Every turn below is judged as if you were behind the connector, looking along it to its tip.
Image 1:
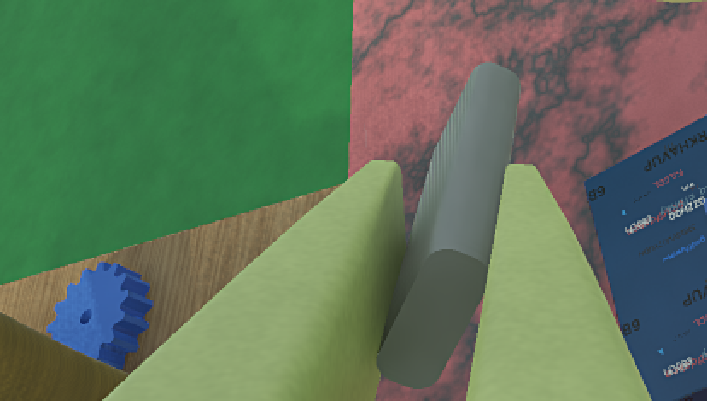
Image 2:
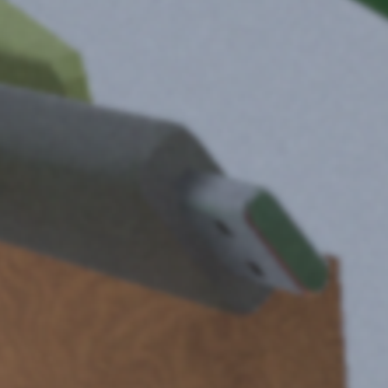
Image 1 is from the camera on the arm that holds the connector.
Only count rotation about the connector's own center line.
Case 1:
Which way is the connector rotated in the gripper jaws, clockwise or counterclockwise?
clockwise

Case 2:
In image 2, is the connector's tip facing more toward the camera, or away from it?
toward

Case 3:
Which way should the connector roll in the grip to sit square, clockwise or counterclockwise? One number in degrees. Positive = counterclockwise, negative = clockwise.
25

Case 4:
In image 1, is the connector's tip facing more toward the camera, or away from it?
away
